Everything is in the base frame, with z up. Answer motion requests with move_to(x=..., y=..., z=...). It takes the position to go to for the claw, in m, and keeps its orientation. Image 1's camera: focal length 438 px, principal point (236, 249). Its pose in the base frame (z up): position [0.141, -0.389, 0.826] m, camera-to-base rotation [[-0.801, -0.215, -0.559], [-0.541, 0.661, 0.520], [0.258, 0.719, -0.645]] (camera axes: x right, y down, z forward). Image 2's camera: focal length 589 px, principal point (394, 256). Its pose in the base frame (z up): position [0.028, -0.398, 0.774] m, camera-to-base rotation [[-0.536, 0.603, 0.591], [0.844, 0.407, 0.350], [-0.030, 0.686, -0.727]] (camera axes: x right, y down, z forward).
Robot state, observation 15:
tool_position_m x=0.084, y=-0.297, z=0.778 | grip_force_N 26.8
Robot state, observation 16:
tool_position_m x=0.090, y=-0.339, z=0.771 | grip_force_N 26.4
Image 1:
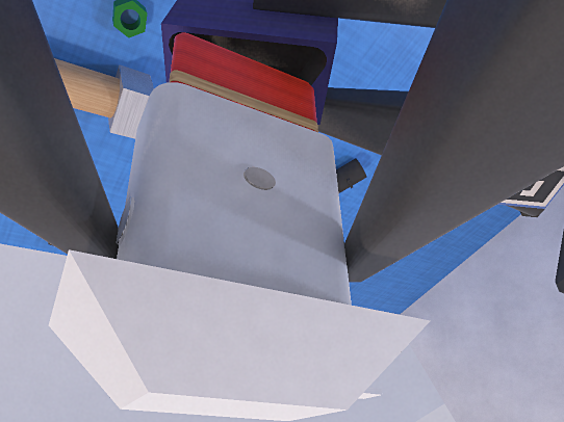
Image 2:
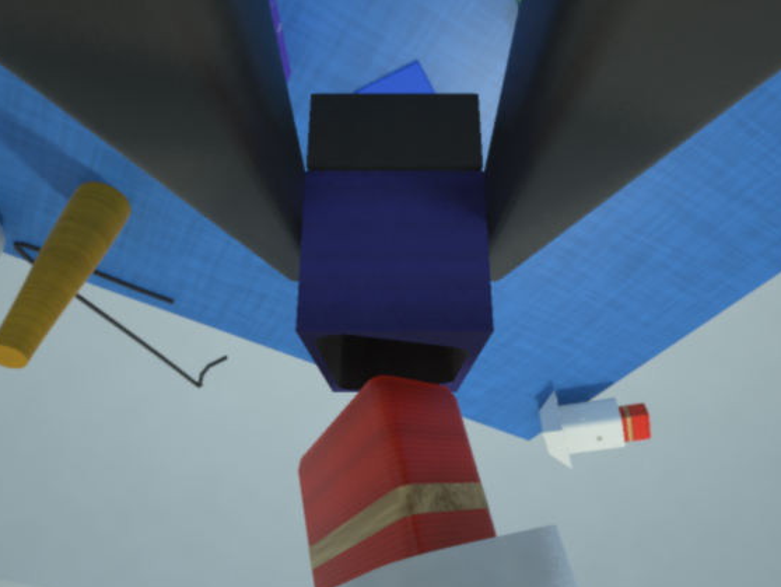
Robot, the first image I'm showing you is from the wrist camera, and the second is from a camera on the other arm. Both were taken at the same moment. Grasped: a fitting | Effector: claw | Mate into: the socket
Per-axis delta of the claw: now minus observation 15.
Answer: x=0.006, y=-0.042, z=-0.007

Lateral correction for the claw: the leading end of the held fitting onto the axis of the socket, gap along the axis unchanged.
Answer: move_to(x=0.088, y=-0.337, z=0.771)

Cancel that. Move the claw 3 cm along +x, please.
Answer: move_to(x=0.120, y=-0.339, z=0.771)
